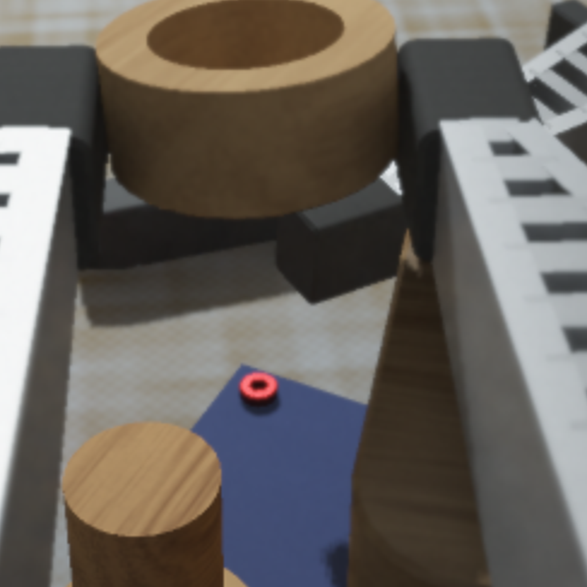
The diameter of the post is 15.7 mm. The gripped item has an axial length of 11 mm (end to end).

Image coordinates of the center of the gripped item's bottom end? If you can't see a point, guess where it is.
(255, 151)
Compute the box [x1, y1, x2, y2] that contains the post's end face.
[62, 421, 220, 536]
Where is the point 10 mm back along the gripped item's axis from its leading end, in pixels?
(246, 42)
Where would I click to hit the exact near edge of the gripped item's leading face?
(262, 219)
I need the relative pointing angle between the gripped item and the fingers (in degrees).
96.9°
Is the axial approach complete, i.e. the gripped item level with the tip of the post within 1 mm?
No
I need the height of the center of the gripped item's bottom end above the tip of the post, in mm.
38.7 mm
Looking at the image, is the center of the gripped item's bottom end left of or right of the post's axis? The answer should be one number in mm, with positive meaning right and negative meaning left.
11.3
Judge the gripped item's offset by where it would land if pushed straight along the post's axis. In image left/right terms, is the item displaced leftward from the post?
No
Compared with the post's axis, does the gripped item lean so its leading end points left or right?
Right
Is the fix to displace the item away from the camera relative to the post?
Yes
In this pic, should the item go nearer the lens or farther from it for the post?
Farther
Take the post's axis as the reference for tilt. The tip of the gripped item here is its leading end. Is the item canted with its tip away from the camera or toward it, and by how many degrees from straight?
Tip toward the camera, 7.0°
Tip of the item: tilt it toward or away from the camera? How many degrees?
Away, 7.0°
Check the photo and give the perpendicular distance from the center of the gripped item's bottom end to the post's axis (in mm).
11.4 mm
